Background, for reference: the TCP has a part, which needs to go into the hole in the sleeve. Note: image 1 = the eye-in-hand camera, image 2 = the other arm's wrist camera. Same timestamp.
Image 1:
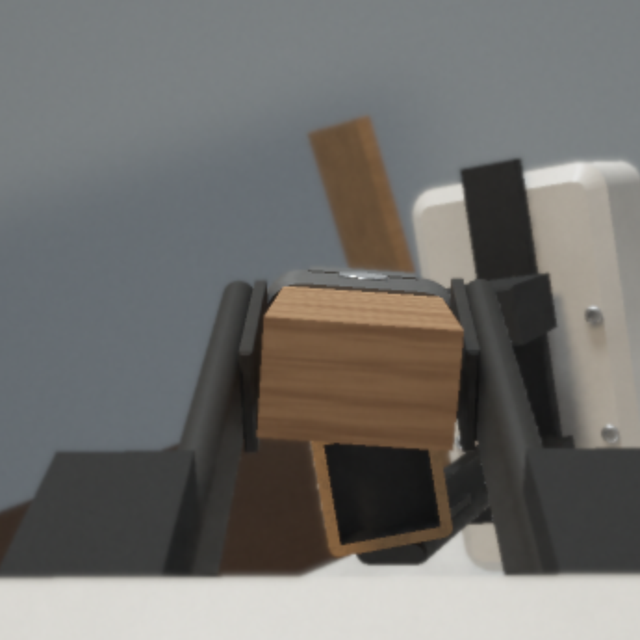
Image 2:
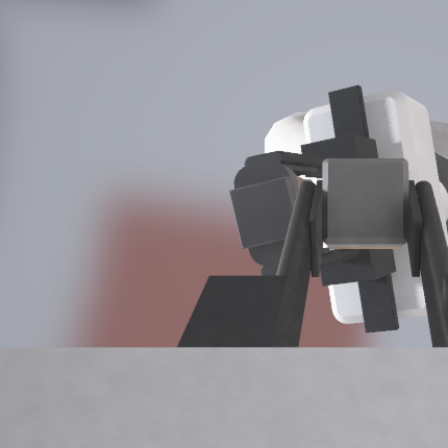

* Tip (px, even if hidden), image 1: (359, 320)
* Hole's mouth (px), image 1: (382, 486)
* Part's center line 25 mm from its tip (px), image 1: (359, 340)
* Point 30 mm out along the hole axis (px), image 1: (402, 524)
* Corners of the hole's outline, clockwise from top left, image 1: (323, 445), (425, 426), (441, 526), (340, 545)
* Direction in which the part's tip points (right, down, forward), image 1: [0.00, -0.15, 0.99]
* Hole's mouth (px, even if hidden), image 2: (365, 210)
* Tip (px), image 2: (263, 212)
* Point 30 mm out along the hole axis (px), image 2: (365, 220)
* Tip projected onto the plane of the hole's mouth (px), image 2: (262, 211)
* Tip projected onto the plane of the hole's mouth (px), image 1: (358, 319)
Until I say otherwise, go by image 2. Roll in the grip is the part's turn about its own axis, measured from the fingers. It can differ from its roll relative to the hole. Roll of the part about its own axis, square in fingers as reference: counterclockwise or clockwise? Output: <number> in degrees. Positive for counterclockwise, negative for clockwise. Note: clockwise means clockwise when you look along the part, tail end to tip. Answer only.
-4.4
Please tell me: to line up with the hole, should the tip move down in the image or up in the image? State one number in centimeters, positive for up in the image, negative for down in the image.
0.0
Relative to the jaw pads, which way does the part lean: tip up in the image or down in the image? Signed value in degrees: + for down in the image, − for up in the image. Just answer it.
0.0
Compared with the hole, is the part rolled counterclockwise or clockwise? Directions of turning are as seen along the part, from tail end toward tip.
Clockwise
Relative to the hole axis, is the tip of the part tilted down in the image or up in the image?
Down
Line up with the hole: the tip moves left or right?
Right
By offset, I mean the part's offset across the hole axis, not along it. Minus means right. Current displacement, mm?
33 mm
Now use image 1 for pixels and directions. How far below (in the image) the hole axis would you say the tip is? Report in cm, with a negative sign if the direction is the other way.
-3.3
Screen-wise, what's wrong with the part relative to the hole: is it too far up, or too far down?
It's too far up on the screen.
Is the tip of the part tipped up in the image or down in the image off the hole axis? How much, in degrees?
4.3° up
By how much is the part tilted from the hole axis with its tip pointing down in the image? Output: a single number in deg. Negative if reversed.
-4.3
